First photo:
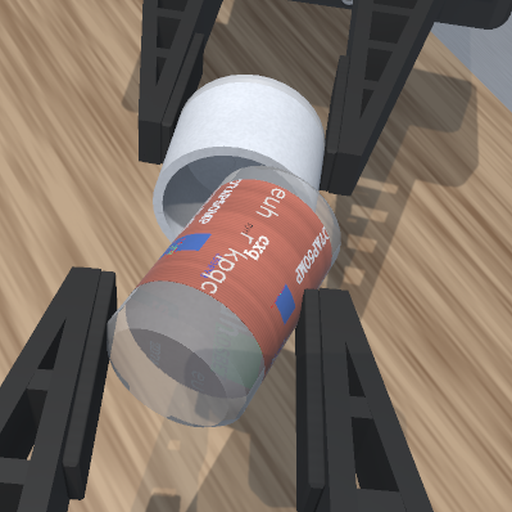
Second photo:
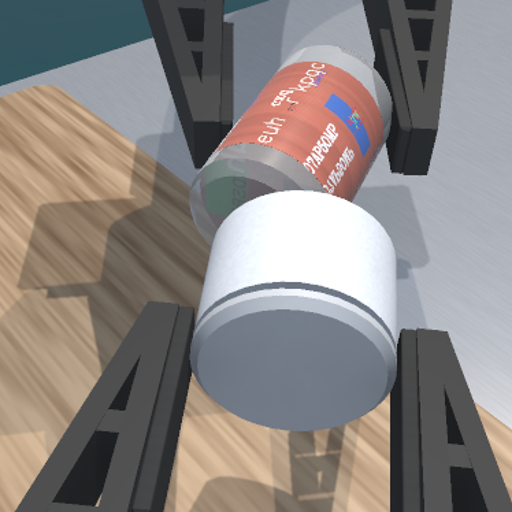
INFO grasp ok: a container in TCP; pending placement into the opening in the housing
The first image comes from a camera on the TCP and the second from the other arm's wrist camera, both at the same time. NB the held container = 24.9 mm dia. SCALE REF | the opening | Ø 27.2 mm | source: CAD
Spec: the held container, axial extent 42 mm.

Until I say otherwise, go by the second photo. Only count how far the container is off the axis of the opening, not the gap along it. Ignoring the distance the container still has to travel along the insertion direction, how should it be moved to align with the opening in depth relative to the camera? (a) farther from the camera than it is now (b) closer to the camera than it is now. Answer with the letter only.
a
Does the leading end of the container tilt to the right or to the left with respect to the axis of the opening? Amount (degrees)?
left, 17.1°
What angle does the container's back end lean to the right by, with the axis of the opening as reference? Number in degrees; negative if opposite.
17.1
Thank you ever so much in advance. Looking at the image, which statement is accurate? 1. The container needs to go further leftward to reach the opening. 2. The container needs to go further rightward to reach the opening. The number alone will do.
2
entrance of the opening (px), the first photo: [232, 214]
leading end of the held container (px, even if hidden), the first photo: [280, 219]
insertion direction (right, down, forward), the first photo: [0.19, -0.77, 0.61]
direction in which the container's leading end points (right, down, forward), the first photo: [0.47, -0.67, 0.57]
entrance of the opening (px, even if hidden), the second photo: [303, 265]
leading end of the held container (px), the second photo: [251, 229]
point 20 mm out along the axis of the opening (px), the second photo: [310, 190]
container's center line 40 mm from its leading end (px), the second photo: [332, 105]
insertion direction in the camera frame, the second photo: [-0.07, 0.77, -0.64]
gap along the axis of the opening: 3 mm
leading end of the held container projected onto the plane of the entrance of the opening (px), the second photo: [249, 242]
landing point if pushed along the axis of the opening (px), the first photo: [282, 207]
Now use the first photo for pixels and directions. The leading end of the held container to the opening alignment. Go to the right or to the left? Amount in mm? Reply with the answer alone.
left, 9 mm
